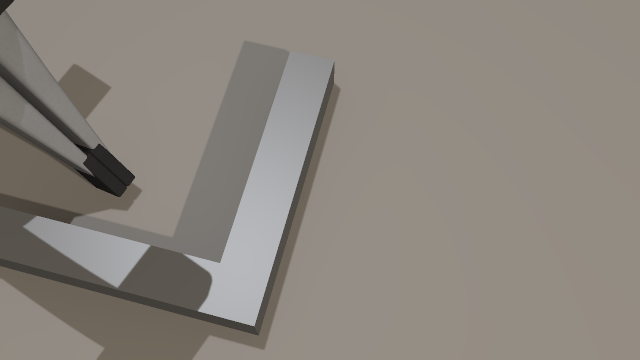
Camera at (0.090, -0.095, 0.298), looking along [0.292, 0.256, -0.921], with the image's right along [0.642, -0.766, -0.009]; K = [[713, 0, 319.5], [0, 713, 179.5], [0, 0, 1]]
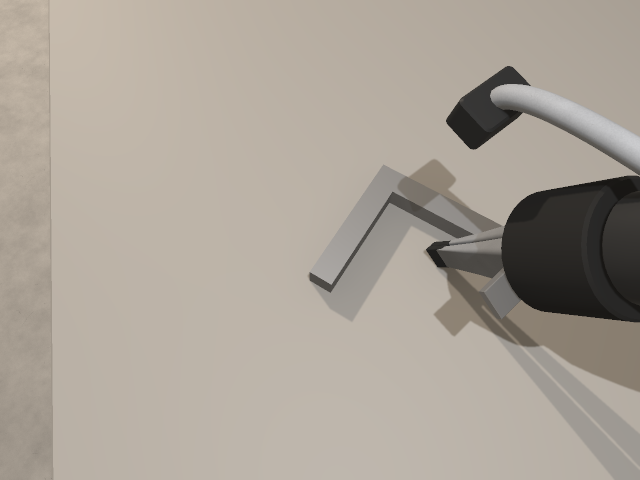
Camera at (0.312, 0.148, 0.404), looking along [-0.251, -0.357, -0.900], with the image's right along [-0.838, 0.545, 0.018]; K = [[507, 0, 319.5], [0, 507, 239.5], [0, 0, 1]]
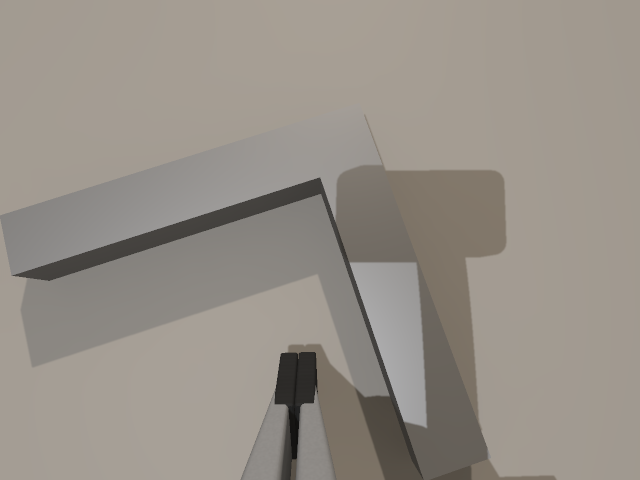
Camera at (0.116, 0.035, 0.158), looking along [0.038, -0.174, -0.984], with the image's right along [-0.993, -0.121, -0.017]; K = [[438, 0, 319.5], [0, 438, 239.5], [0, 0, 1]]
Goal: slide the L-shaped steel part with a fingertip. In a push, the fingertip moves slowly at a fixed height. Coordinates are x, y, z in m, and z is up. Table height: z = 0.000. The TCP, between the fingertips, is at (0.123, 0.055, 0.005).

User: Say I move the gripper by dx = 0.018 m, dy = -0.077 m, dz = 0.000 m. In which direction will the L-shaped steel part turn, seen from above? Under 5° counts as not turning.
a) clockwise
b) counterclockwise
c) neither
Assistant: c
